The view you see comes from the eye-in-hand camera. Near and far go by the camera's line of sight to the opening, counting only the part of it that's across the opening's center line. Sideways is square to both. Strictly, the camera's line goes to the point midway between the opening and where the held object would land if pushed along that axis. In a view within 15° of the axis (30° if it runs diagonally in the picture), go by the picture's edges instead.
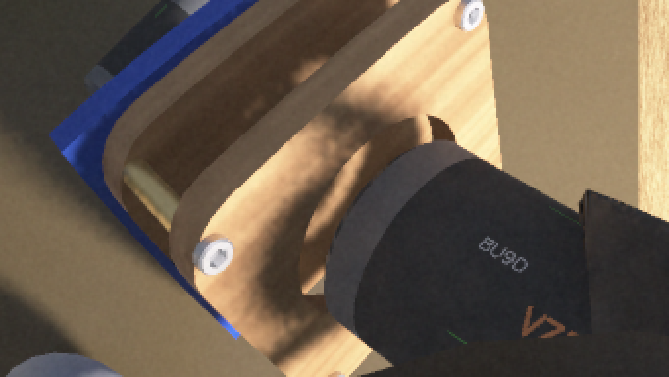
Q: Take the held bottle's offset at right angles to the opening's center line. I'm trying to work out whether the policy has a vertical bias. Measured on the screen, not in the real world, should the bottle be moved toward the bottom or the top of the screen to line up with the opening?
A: Top

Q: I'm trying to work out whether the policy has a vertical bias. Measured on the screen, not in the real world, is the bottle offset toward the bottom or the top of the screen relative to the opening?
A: Bottom

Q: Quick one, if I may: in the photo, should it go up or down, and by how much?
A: Up, 0.8 mm
